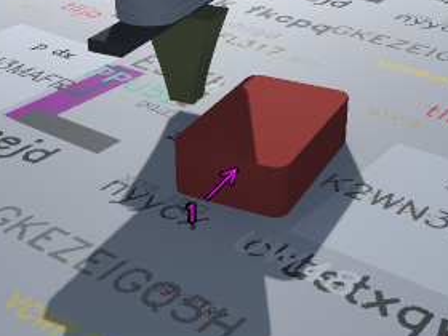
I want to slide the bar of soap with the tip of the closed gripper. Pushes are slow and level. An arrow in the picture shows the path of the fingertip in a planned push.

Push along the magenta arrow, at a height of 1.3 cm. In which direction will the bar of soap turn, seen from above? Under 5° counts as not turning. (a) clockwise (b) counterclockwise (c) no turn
c
